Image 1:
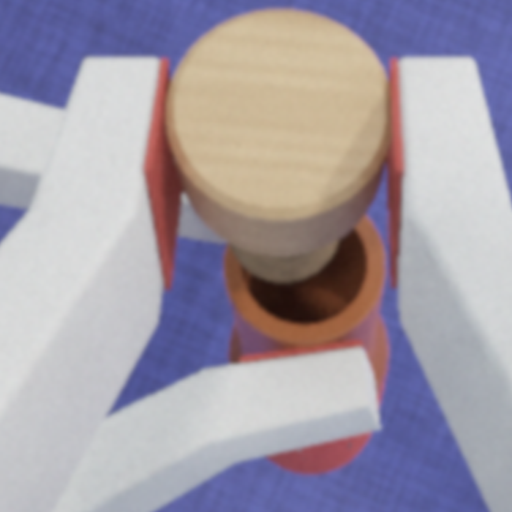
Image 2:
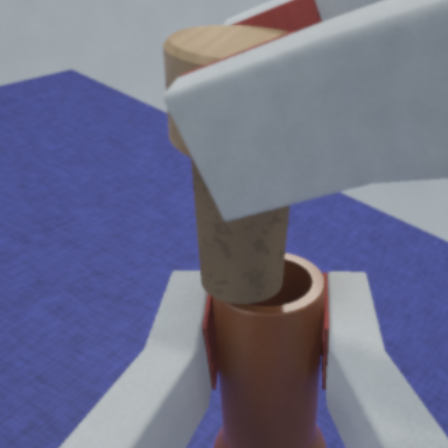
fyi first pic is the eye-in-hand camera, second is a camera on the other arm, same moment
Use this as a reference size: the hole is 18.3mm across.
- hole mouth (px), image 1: (304, 263)
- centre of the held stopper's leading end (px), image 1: (283, 227)
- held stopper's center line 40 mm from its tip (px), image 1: (281, 123)
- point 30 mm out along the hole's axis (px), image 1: (301, 189)
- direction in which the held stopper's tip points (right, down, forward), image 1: [-0.07, 0.34, 0.94]
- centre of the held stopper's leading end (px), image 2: (242, 280)
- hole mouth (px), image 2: (268, 280)
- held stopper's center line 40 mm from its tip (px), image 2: (243, 72)
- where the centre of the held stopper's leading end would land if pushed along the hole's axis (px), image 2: (242, 286)
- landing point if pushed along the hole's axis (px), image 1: (284, 230)
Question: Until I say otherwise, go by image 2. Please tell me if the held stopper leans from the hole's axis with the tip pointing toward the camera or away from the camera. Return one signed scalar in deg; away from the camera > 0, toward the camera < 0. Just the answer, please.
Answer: -1
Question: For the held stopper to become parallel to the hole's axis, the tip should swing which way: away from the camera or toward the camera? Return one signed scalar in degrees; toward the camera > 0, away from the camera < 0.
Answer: -1
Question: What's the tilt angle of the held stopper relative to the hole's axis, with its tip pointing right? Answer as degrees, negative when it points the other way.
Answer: -2
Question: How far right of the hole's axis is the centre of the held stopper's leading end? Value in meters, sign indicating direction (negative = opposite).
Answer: -0.0055
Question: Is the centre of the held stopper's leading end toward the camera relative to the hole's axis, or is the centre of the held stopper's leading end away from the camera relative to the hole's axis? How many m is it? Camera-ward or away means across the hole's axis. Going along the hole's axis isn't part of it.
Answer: toward, 0.0021 m
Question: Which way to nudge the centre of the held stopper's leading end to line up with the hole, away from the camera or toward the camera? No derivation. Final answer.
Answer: away
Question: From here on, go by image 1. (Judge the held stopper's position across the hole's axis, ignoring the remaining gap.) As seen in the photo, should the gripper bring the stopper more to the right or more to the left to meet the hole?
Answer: It should bring it more to the right.
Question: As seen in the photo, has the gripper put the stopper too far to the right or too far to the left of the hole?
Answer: It has put it too far to the left.
